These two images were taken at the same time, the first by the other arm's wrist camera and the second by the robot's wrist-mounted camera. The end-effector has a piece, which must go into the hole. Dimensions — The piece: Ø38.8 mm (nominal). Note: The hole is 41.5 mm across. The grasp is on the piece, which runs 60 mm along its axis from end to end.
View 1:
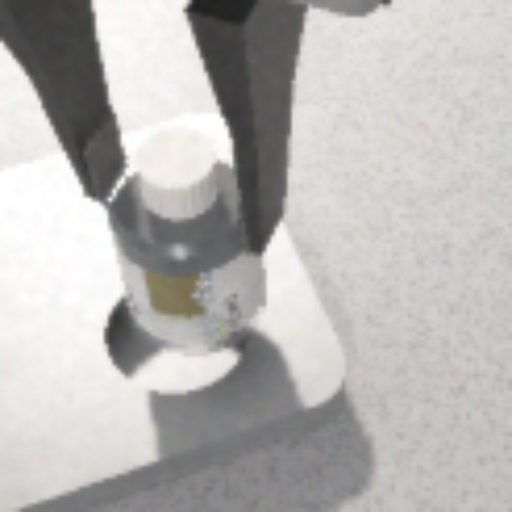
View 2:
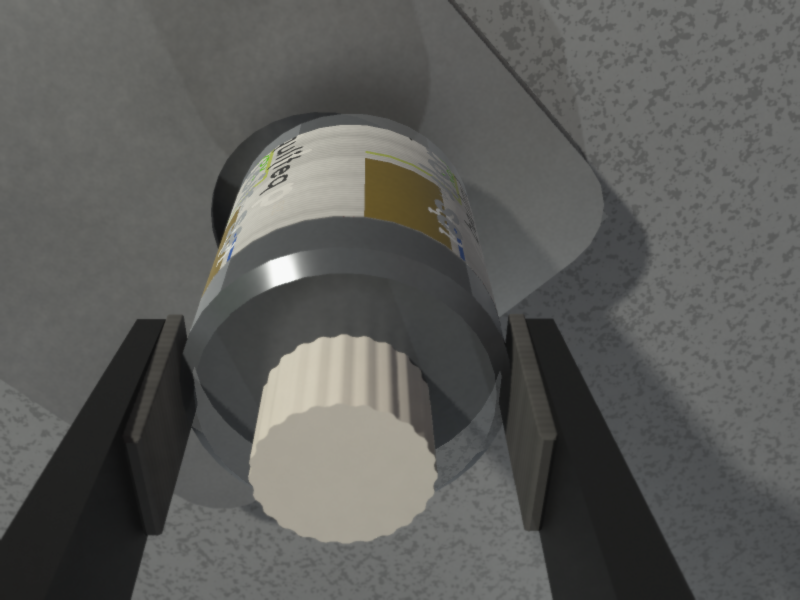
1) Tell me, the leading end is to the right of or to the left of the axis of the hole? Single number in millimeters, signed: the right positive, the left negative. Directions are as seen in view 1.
7.4
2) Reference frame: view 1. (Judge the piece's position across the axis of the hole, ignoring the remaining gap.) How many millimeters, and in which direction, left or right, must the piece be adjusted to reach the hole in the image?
7.4 mm, left
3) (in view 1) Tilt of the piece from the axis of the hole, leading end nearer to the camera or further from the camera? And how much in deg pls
0°
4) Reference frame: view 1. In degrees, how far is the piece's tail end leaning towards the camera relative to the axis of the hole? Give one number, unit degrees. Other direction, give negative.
0
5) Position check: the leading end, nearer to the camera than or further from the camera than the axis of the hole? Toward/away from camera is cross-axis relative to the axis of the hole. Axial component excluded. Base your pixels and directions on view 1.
further
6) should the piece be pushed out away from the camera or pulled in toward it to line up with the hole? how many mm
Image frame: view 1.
pulled in toward the camera, 1.4 mm
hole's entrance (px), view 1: (176, 329)
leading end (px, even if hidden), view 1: (197, 299)
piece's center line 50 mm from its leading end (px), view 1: (179, 184)
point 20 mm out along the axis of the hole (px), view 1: (169, 289)
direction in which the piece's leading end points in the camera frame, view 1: [0.04, 0.54, 0.84]
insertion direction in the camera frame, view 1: [0.04, 0.54, 0.84]
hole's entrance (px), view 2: (326, 223)
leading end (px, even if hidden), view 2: (354, 223)
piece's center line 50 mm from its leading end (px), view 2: (346, 414)
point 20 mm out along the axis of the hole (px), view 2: (320, 277)
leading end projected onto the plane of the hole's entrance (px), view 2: (355, 196)
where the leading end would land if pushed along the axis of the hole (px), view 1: (201, 320)
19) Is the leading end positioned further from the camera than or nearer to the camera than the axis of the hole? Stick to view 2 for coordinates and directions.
nearer
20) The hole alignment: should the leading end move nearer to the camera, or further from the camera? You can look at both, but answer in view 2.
further
